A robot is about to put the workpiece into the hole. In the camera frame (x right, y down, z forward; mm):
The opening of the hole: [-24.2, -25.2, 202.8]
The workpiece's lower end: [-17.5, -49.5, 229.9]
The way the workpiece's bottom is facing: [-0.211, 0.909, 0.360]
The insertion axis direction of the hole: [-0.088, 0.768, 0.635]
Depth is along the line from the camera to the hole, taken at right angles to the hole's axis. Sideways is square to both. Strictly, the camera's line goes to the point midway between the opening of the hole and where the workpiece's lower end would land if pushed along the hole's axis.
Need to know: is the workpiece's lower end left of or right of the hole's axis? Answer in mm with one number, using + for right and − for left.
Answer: 8.7
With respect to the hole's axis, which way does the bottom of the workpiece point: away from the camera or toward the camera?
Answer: Toward
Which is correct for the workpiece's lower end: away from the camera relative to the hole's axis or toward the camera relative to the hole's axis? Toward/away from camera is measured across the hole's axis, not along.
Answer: Away
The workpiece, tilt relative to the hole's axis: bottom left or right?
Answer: Left
